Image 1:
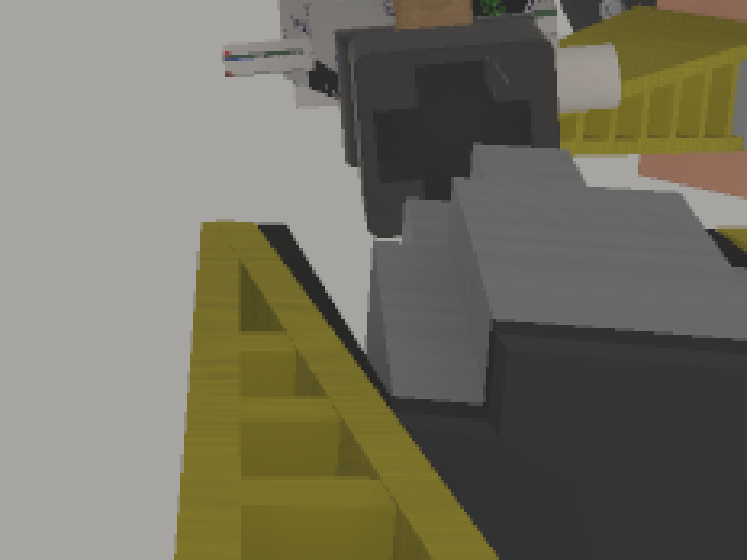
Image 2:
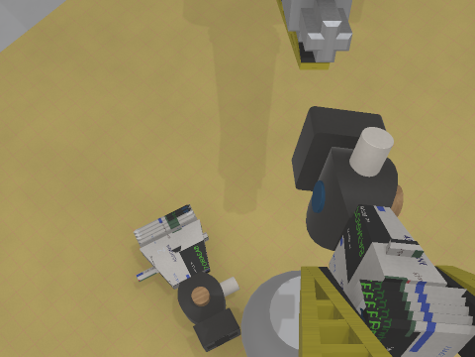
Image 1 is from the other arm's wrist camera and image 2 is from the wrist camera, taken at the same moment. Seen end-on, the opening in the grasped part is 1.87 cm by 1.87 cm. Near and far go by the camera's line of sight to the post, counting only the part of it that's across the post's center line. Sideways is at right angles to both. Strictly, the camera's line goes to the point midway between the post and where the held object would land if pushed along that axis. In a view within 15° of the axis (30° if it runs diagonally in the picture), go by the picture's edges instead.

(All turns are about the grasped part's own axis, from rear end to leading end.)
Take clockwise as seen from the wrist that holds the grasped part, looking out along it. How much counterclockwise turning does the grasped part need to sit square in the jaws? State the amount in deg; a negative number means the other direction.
+8
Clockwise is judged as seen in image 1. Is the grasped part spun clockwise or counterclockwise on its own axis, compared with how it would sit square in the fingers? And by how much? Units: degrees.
Counterclockwise, 8 deg
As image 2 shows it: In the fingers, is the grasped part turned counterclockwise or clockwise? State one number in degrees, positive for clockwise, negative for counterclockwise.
+8
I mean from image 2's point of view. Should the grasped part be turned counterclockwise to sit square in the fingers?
Yes
